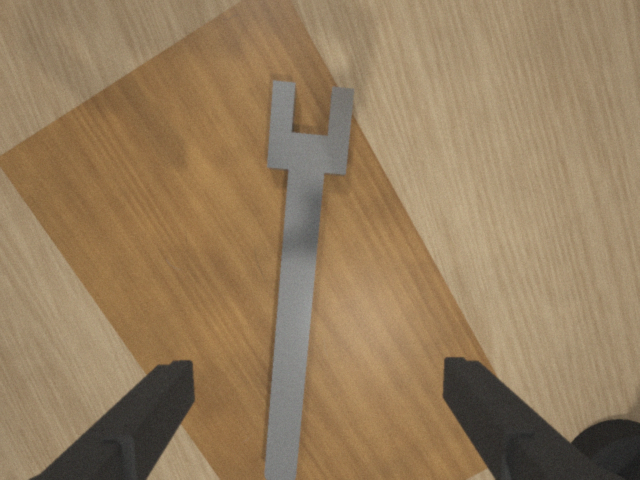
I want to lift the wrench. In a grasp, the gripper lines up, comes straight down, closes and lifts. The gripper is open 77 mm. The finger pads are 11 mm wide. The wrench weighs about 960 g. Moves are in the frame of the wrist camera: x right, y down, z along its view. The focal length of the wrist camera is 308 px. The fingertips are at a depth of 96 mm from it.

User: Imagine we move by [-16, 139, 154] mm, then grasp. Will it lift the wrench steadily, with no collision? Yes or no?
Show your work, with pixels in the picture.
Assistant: Open fingertips: [252, 465] and [347, 463]
Their height above the table: 6 mm
Way in: clear.
The fingers overlap it by 9 mm from their tips.
Width at the pads: 24 mm
Once gripped, the pads press on it head-on.
Weight: about 960 g
Center of mass: [297, 278], 156 mm horizontally from the middle of where it's gripped
That's more twist than the pads can resist.
Answer: No

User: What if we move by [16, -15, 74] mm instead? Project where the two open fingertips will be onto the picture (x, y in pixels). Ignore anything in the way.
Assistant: [277, 291] and [417, 289]

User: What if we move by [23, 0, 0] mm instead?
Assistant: [268, 380] and [516, 377]

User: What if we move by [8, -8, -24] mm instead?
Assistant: [186, 391] and [516, 387]

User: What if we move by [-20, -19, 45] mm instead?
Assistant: [191, 294] and [359, 293]

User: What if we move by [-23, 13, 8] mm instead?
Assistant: [134, 408] and [364, 405]

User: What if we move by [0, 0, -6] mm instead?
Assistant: [186, 389] and [450, 386]

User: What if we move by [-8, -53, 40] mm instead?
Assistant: [212, 218] and [387, 216]
